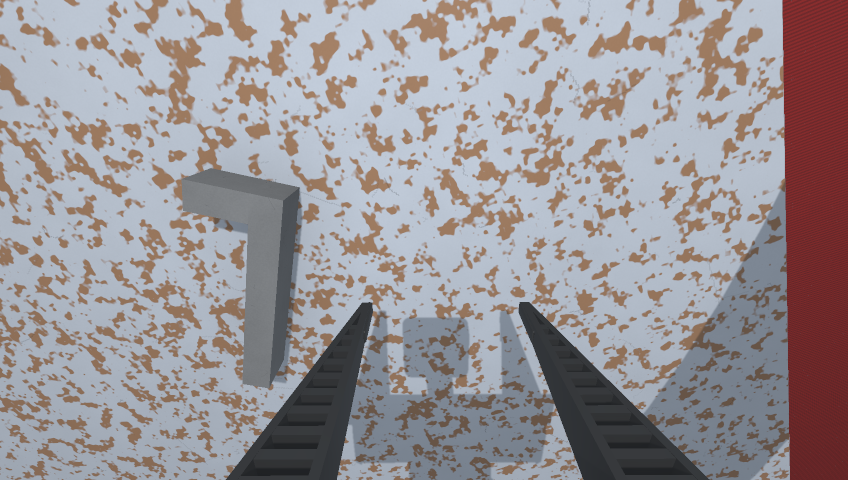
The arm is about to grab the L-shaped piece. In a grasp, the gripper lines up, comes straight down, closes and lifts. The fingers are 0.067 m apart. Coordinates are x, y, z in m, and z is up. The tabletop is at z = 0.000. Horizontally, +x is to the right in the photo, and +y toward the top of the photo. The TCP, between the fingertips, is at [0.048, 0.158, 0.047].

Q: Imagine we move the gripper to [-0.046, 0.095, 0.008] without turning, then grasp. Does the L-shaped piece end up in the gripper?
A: Yes.

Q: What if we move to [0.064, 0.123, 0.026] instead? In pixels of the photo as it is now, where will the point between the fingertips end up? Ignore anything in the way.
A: [470, 339]

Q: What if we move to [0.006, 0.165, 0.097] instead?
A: [323, 377]

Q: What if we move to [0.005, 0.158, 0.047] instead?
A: [350, 307]

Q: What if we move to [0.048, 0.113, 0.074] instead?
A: [446, 428]

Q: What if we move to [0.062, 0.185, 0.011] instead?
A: [468, 224]

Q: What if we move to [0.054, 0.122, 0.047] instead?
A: [454, 369]

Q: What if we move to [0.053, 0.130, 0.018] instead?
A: [449, 320]
